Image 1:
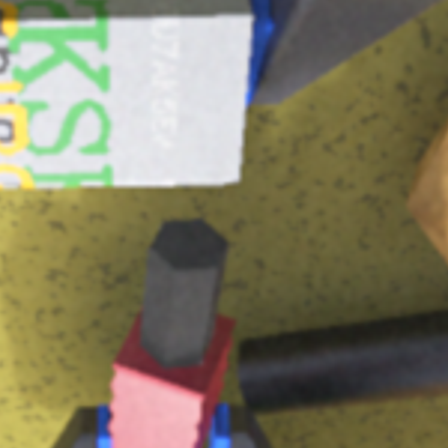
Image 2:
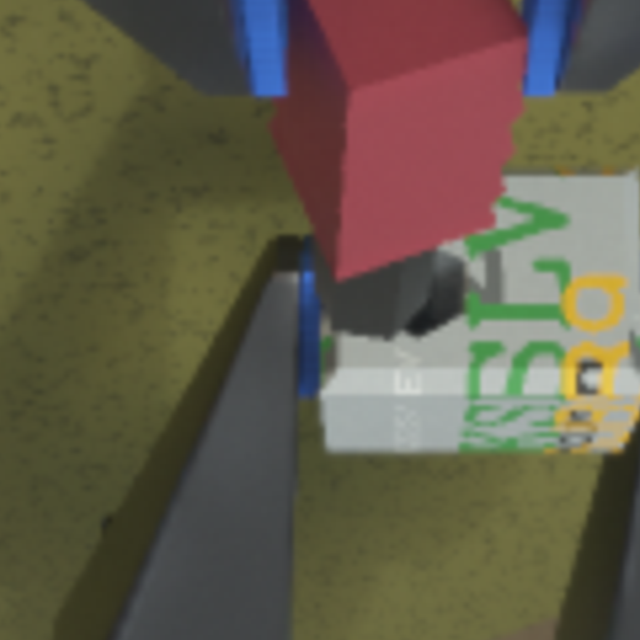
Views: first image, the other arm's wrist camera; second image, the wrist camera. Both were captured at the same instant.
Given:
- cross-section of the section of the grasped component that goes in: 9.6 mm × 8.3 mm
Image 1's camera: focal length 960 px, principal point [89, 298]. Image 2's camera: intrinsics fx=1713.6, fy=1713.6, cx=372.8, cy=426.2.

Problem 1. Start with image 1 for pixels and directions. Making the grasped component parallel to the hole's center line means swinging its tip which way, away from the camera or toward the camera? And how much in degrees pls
away, 6°

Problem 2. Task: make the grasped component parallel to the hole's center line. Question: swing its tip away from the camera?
yes

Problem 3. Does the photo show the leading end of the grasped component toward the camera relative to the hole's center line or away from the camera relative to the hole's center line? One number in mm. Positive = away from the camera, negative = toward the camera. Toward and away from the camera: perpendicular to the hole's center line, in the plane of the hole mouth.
-5

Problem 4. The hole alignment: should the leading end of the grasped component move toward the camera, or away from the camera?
away

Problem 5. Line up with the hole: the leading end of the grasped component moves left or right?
left

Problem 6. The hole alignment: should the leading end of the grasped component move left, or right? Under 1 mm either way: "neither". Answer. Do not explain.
left

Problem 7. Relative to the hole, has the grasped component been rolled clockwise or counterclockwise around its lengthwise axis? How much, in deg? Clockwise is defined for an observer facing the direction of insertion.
counterclockwise, 22°

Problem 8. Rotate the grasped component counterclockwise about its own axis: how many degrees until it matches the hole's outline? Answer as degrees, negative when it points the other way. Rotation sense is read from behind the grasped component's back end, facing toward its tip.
-22

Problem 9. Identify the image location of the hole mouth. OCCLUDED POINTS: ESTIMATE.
[152, 142]

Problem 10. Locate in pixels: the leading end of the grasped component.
[189, 243]

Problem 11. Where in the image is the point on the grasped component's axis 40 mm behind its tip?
[164, 431]

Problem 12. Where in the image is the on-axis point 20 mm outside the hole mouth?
[152, 275]

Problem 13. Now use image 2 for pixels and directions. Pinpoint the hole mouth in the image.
[417, 287]

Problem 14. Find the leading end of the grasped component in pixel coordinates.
[369, 293]

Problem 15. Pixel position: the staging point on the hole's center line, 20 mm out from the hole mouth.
[422, 191]

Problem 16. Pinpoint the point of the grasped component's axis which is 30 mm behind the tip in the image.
[391, 84]

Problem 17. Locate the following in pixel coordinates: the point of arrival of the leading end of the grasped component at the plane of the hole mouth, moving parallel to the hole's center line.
[370, 338]

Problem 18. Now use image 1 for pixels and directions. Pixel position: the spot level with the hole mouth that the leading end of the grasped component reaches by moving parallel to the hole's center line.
[192, 167]

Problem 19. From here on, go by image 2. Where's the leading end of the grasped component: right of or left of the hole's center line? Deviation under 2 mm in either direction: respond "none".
left

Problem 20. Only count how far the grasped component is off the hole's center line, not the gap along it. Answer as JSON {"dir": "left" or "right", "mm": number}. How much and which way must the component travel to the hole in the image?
{"dir": "right", "mm": 4}

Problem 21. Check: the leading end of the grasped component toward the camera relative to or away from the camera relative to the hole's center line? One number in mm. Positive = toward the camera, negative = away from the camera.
5

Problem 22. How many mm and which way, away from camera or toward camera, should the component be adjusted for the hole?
5 mm away from the camera.
